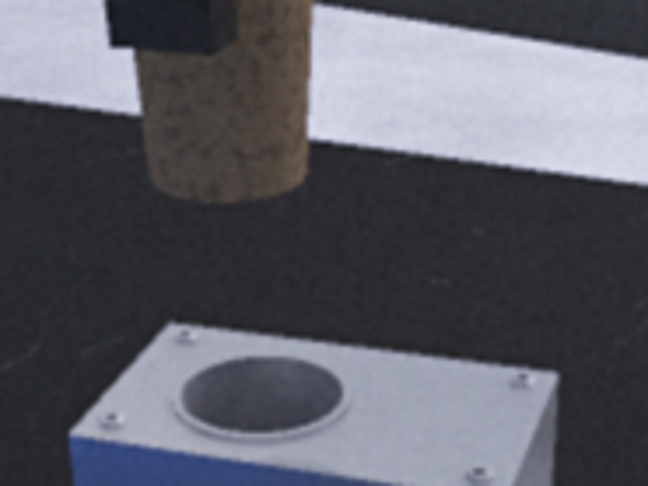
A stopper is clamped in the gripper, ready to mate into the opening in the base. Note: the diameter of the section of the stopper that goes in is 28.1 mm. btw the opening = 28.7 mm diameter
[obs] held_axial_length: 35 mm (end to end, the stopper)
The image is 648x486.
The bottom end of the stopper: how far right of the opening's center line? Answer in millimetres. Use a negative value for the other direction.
-4.1
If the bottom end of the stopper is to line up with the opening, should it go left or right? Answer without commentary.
Right
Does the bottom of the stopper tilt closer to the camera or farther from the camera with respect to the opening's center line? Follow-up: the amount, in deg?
0°
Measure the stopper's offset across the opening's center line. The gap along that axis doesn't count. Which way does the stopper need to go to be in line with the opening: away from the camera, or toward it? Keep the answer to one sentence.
It needs to go toward the camera.
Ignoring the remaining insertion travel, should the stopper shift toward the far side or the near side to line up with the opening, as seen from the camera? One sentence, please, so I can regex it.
It should shift toward the near side.
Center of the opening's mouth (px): (261, 393)
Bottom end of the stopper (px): (228, 173)
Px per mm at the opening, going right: 5.7
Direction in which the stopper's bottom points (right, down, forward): [0.02, 0.87, 0.48]
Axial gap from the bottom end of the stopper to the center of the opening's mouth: 39.6 mm
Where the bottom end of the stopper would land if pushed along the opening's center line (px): (238, 385)
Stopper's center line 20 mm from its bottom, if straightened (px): (222, 54)
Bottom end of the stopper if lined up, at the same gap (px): (253, 179)
